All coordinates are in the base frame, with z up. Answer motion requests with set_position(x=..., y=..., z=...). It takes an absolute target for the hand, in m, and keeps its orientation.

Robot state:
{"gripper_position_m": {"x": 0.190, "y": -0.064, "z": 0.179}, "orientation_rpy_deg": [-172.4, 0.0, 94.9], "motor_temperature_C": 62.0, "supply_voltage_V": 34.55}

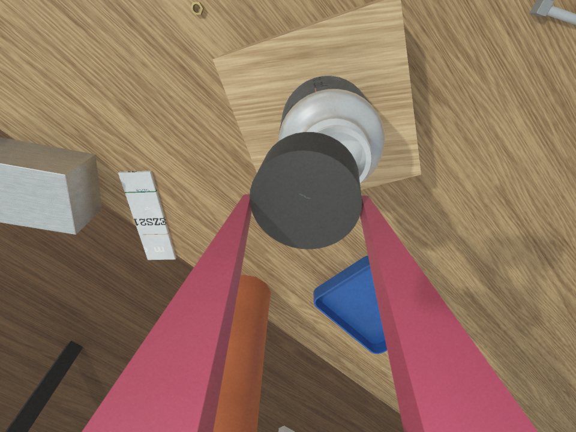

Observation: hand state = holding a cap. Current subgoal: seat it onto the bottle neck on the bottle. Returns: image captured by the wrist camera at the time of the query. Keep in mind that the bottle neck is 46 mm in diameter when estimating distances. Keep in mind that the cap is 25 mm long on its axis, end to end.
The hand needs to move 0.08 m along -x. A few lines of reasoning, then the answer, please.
Now at {"x": 0.190, "y": -0.064, "z": 0.179}
Move by {"x": -0.080, "y": 0.000, "z": 0.000}
x: 0.190 - 0.080 = 0.110
y: -0.064 + 0.000 = -0.064
z: 0.179 + 0.000 = 0.179
Answer: set_position(x=0.110, y=-0.064, z=0.179)
